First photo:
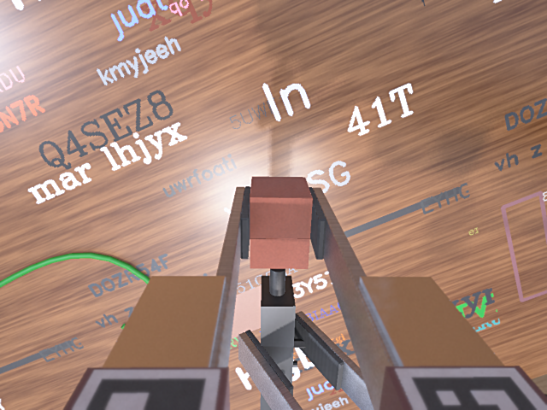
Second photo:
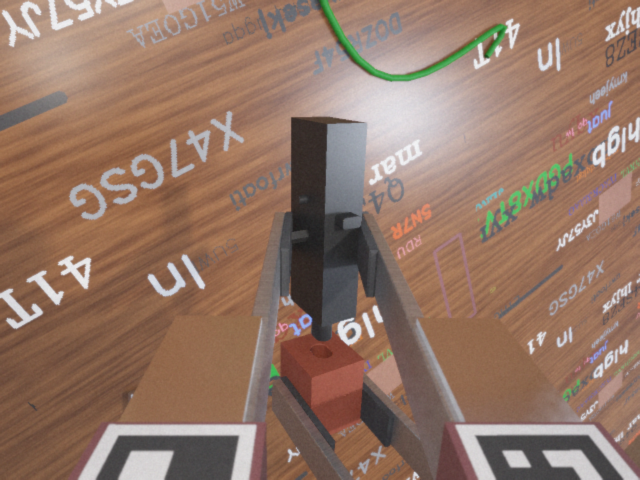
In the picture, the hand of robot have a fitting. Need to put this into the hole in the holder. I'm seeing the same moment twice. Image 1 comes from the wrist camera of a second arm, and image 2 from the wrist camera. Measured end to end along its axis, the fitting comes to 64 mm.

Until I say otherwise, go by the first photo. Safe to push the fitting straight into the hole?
Yes. It's lined up and straight, so guide it straight in.
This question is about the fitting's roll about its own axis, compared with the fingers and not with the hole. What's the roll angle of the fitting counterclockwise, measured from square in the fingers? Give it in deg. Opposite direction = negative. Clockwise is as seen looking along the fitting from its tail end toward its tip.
29
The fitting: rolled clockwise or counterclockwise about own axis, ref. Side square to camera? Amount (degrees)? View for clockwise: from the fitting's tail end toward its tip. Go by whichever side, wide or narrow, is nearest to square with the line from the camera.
clockwise, 3°
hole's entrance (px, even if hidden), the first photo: [277, 252]
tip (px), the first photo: [277, 266]
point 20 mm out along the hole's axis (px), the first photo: [276, 301]
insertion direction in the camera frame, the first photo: [0.02, -0.93, -0.37]
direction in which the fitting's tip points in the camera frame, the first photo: [0.02, -0.93, -0.37]
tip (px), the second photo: [321, 335]
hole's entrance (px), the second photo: [321, 350]
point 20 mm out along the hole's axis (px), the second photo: [323, 293]
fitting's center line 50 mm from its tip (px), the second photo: [326, 174]
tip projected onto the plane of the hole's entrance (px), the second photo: [320, 350]
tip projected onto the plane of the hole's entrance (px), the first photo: [278, 252]
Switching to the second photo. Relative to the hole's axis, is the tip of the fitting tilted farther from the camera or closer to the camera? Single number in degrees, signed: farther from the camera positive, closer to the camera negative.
0
